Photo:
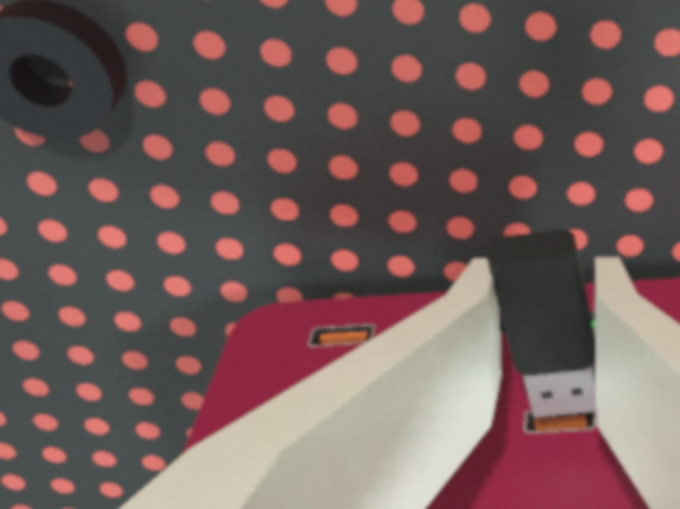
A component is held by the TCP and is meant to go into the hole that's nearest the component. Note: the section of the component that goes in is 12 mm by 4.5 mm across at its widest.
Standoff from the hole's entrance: 7.9 mm
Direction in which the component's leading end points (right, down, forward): [0.12, 0.75, 0.65]
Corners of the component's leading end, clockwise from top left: (534, 399), (600, 392), (600, 411), (533, 418)
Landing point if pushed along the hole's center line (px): (570, 435)

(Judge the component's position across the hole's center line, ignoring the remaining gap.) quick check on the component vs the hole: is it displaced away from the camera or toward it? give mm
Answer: toward the camera, 4.2 mm

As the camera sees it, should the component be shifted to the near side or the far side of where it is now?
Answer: the far side
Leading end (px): (567, 405)
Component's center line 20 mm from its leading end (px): (548, 325)

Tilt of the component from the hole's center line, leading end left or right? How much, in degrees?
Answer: 4 degrees right

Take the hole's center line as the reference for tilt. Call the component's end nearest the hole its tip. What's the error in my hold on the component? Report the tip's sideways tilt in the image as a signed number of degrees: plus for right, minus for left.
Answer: 4°
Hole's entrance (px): (559, 419)
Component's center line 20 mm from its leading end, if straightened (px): (556, 322)

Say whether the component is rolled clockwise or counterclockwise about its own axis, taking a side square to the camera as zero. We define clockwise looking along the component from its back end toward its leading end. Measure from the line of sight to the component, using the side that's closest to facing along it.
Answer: Clockwise
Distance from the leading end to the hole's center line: 4.5 mm
